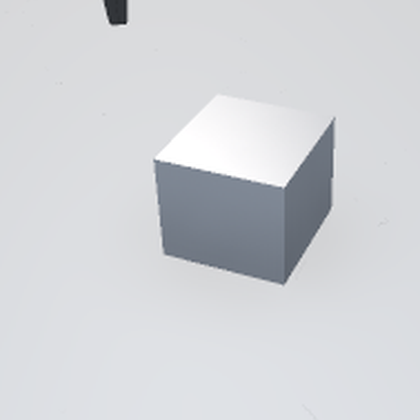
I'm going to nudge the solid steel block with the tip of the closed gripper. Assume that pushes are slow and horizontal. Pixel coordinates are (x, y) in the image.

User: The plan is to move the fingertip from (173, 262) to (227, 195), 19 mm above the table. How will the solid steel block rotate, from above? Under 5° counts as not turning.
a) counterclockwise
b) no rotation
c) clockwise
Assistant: c
